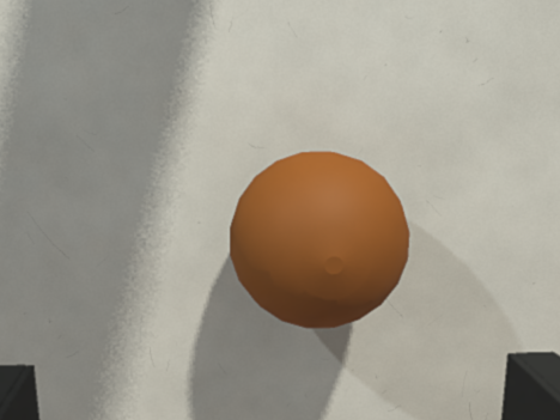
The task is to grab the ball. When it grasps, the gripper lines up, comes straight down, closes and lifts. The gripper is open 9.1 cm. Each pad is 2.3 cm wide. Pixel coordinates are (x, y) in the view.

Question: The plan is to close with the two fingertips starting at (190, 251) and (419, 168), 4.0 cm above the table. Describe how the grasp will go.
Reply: It's held firmly, and lifts cleanly.
